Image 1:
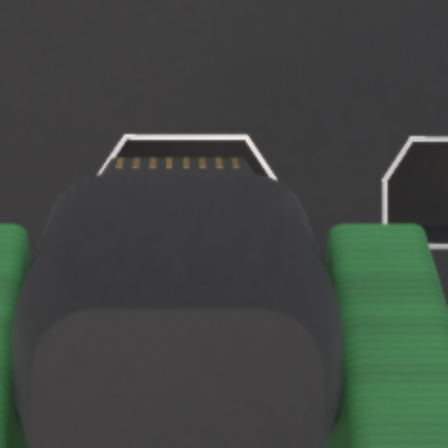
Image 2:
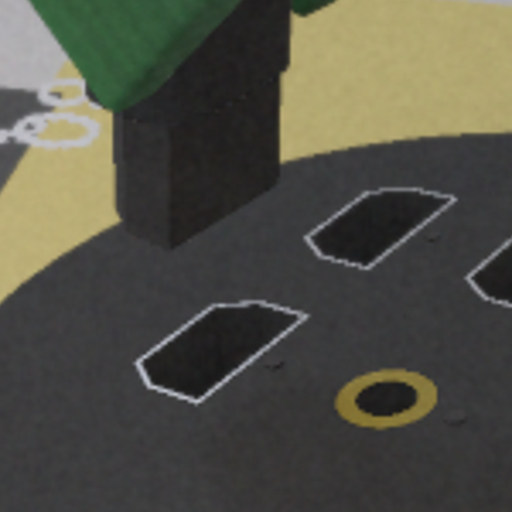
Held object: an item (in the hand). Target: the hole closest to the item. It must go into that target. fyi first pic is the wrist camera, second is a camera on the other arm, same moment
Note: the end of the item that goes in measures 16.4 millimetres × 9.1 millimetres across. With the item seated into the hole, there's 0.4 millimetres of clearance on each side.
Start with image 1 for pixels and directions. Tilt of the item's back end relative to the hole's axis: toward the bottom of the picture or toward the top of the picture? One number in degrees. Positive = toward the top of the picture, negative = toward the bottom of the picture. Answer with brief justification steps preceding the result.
Leading end at (177, 209)
30 mm back along its center line: (177, 336)
If it were straight, that would be at (155, 267)
The difference has a component of 70.1 px toward the bottom of the picture
At about 16.34 px/mm, that's 70.1 / 16.34 = 4.3 mm
Its back end leans asin(4.3 / 30) = 8° that way, so its leading end points toward the top of the picture
Final answer: -8

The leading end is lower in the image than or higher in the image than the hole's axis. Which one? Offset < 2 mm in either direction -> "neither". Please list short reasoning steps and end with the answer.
Leading end at (177, 209), hole at (185, 189)
Gap along the axis ≈ 16.2 mm
Pushed straight in, it lands at (185, 189)
Its miss has a component of 0.4 px toward the top of the picture
Scale that way ≈ 10.25 px/mm
Offset = 0.4 / 10.25 = 0.0 mm
Final answer: neither

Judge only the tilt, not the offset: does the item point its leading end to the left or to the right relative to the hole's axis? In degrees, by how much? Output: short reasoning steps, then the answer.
Leading end at (177, 209)
30 mm back along its center line: (177, 336)
If it were straight, that would be at (155, 267)
The difference has a component of 22.1 px to the right
At about 15.75 px/mm, that's 22.1 / 15.75 = 1.4 mm
Its back end leans asin(1.4 / 30) = 3° that way, so its leading end points to the left
Final answer: 3 deg left
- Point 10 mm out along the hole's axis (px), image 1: (181, 201)
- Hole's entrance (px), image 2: (214, 345)
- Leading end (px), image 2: (189, 203)
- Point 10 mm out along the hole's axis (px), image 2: (199, 259)
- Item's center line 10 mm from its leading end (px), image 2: (189, 110)
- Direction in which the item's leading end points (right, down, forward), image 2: [-0.07, 0.86, 0.51]
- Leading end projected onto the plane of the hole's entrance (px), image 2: (214, 345)
